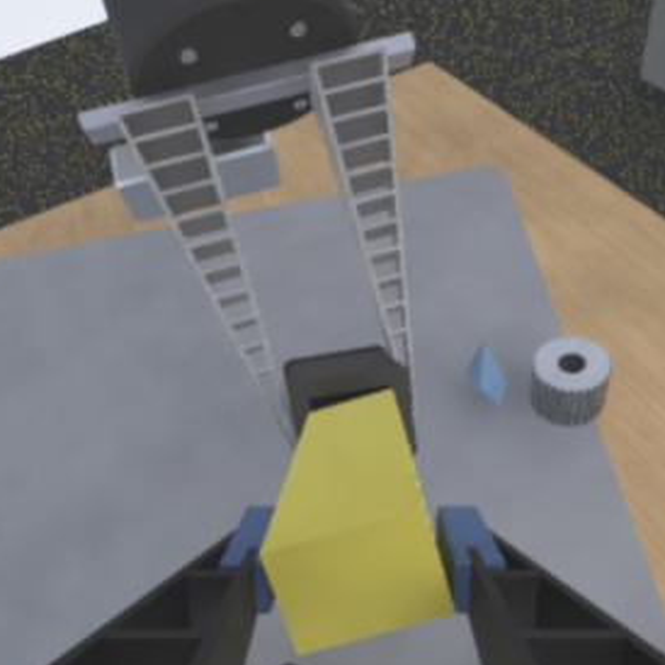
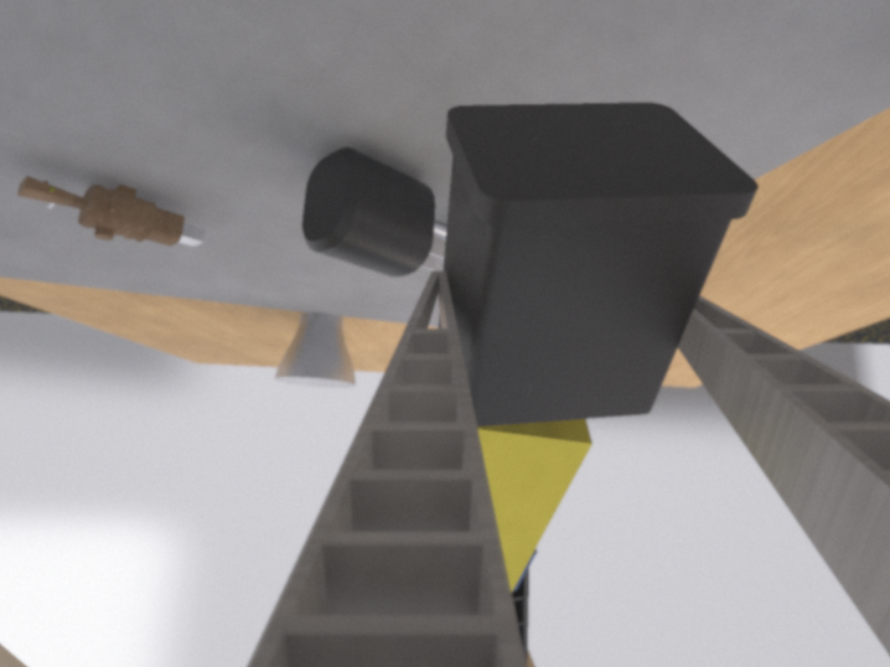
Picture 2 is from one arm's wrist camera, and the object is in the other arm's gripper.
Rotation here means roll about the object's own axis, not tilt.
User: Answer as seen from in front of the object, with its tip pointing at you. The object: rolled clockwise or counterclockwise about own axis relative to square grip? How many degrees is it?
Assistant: Clockwise, 16.8°
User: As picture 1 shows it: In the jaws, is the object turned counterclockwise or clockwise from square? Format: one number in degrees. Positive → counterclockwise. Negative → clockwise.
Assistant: +16.8
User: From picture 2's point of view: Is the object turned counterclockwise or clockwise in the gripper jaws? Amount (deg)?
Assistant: Clockwise, 16.8°
